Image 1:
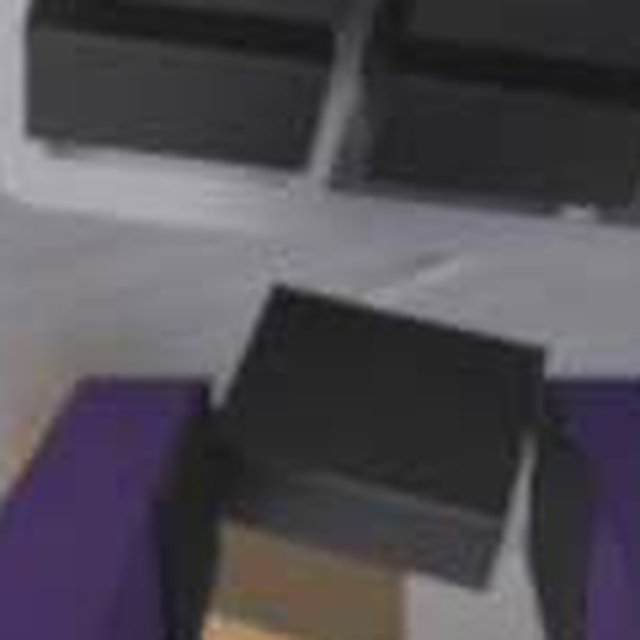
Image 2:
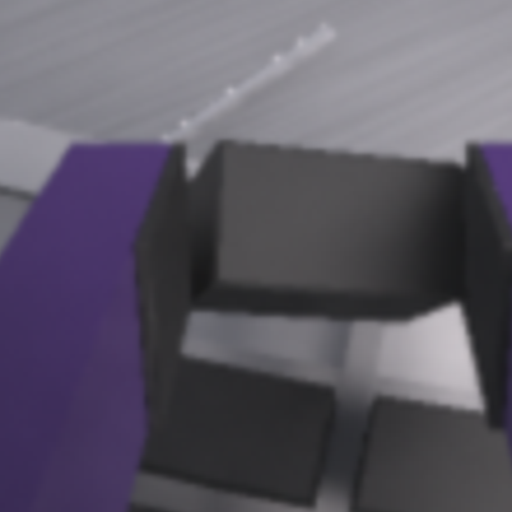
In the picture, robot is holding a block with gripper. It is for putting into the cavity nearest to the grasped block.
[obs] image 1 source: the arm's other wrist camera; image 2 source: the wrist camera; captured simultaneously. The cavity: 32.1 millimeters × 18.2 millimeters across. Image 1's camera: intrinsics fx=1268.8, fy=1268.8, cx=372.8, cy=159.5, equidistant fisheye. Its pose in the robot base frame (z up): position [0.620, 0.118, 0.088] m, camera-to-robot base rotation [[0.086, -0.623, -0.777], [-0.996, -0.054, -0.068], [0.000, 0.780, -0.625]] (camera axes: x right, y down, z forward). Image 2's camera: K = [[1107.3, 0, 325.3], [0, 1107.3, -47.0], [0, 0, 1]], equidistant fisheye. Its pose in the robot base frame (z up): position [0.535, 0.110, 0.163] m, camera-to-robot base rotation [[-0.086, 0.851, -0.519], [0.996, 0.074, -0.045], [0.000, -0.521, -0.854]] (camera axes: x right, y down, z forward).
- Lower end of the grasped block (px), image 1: (408, 357)
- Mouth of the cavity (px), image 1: (458, 164)
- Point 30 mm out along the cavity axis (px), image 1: (469, 367)
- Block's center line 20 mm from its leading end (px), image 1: (357, 505)
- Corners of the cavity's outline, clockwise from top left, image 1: (349, 102), (598, 135), (555, 219), (324, 191)
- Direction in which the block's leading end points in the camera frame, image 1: [0.28, -0.70, 0.66]
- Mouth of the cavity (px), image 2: (257, 296)
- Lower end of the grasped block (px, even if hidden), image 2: (296, 256)
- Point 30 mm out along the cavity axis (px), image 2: (244, 245)
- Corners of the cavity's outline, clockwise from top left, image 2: (175, 225), (365, 262), (344, 369), (148, 328)
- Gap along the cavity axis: 29 mm
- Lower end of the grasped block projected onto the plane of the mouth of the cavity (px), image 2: (301, 304)
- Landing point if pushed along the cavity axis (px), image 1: (404, 158)
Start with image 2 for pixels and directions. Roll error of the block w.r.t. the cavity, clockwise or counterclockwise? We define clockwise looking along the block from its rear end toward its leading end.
Counterclockwise
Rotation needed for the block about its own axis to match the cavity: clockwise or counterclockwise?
Clockwise
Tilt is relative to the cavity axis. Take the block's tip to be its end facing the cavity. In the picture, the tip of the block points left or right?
left
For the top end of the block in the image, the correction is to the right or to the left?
left
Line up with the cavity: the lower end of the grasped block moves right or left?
Left
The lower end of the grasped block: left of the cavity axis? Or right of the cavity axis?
Right
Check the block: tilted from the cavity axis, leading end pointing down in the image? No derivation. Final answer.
No
